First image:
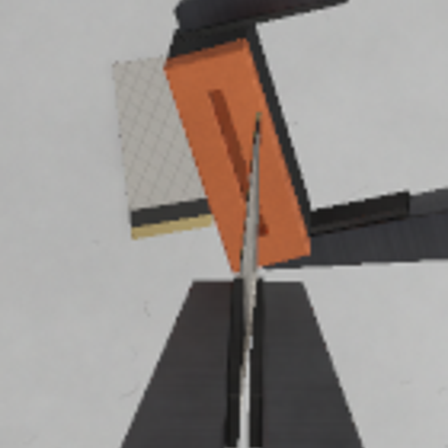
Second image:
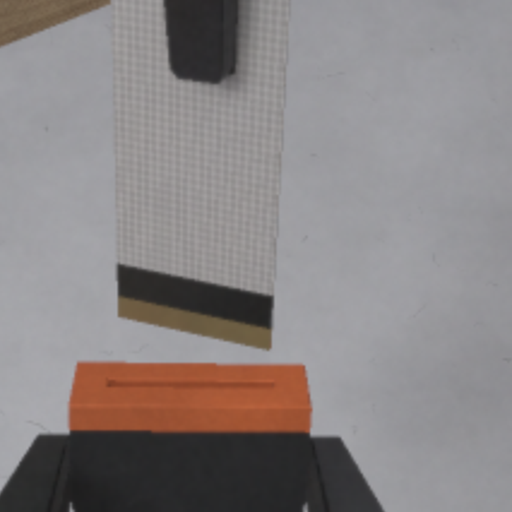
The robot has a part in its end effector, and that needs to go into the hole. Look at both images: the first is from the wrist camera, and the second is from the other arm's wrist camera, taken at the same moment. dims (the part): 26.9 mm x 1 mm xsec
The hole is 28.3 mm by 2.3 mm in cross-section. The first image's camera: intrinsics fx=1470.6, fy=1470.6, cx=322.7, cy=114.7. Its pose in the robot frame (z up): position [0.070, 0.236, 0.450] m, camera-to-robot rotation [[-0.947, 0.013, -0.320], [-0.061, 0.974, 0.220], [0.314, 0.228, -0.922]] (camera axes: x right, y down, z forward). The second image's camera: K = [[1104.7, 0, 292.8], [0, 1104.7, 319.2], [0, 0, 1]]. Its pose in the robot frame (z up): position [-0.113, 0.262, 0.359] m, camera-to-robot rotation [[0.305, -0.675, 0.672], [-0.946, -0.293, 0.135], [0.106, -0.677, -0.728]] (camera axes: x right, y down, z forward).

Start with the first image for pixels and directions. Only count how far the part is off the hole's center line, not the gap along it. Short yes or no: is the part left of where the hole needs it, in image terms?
No
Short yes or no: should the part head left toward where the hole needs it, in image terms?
Yes
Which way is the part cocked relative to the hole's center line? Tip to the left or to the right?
left
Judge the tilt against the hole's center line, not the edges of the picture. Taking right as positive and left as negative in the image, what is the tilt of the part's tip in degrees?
-2°
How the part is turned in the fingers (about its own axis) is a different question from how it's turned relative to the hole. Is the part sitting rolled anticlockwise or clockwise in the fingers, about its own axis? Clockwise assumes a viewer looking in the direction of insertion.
clockwise
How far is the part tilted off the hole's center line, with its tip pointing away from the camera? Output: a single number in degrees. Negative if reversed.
1
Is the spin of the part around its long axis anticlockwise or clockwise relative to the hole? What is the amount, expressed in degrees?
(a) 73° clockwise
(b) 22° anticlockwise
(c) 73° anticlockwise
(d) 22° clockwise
d
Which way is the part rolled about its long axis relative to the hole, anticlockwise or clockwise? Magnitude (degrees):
22° clockwise
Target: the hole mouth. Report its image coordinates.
x=238, y=164
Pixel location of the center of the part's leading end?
x=250, y=186
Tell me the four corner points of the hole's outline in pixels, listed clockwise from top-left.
x=207, y=92, x=220, y=89, x=267, y=233, x=255, y=237
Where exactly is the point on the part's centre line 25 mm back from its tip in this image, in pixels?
x=248, y=252
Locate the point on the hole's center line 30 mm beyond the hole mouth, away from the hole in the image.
x=228, y=239
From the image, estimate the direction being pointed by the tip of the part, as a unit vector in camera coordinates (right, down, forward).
[-0.03, -0.35, 0.94]
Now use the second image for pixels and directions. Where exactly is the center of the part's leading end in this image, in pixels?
x=193, y=332
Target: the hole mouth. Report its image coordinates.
x=191, y=383
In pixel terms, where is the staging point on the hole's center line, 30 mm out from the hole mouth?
x=194, y=222
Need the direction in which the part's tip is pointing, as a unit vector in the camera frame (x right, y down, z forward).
[-0.06, 0.87, 0.49]
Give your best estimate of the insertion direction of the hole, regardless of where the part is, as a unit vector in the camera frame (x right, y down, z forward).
[-0.06, 0.88, 0.47]
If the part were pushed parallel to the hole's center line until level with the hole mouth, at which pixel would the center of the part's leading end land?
x=192, y=391
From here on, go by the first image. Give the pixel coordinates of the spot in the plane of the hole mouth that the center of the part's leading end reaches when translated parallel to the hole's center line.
x=253, y=160
